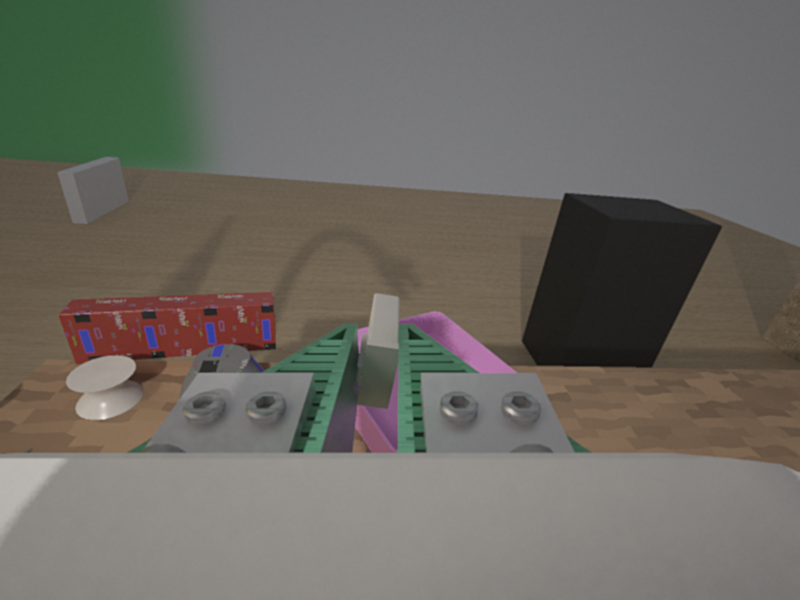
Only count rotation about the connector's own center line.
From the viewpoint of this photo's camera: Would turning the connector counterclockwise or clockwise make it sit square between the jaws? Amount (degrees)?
10° counterclockwise
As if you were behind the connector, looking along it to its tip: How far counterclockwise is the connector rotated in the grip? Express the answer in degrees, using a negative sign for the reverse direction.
-10
